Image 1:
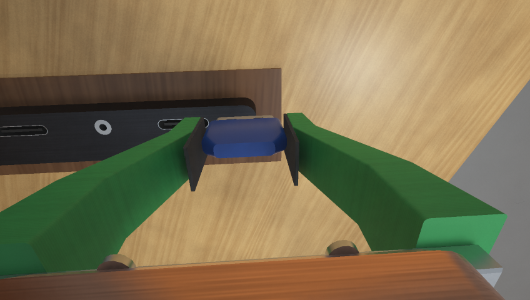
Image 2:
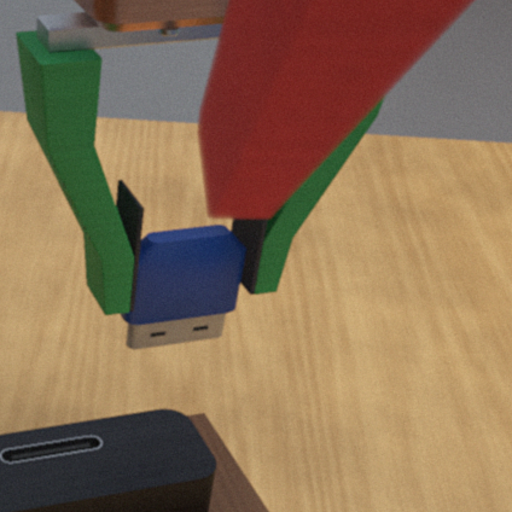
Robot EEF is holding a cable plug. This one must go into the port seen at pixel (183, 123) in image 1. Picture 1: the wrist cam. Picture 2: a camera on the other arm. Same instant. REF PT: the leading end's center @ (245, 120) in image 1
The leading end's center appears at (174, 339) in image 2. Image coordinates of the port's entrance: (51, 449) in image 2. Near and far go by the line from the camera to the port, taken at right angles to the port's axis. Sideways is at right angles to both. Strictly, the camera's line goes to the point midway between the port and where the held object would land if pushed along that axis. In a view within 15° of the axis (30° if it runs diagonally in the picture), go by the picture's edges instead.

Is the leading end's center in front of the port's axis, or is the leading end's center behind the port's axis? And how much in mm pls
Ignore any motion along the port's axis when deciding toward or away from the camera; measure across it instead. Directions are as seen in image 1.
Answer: 27.6 mm in front
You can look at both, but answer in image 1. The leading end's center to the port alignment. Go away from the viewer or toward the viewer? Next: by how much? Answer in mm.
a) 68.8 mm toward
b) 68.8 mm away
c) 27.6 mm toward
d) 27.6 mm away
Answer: d
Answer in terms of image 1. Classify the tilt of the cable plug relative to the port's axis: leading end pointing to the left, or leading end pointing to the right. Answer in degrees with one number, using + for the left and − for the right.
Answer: 0
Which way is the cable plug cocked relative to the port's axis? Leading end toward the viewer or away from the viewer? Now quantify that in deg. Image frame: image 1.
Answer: 0°
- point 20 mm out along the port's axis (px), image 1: (175, 135)
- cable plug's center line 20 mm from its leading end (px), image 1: (245, 134)
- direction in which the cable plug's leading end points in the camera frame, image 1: [-0.06, -0.42, 0.90]
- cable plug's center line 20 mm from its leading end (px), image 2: (181, 283)
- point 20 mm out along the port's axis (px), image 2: (53, 397)
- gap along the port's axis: 27.8 mm
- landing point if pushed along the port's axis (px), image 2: (165, 410)
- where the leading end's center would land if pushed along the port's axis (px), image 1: (246, 106)
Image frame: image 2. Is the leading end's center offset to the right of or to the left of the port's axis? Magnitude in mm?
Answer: 34.2 mm right
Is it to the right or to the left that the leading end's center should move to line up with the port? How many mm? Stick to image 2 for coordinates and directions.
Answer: 34.2 mm left
